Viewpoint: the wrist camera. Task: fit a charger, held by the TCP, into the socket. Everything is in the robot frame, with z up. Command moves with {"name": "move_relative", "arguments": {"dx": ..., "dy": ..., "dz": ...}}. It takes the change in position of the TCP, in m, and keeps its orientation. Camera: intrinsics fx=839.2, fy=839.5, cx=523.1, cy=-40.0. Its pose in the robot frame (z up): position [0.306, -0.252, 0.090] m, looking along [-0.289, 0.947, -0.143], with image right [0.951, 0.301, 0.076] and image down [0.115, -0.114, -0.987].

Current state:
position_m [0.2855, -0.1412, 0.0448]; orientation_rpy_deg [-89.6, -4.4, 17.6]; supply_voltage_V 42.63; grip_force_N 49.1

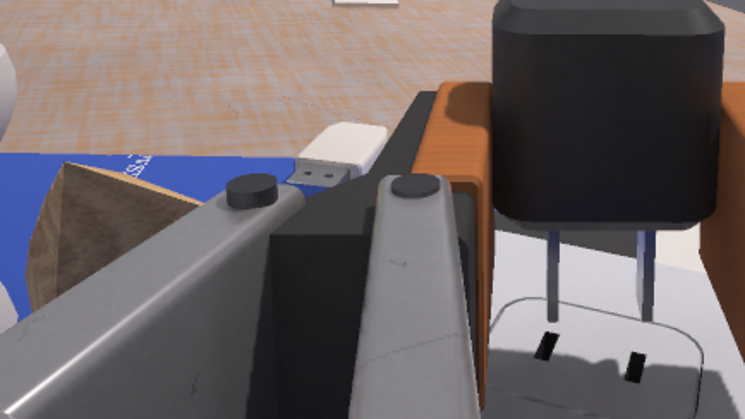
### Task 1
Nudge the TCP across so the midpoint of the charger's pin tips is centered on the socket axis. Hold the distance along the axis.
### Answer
{"name": "move_relative", "arguments": {"dx": -0.0006, "dy": 0.0008, "dz": 0.0000}}
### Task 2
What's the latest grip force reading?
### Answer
49.1 N
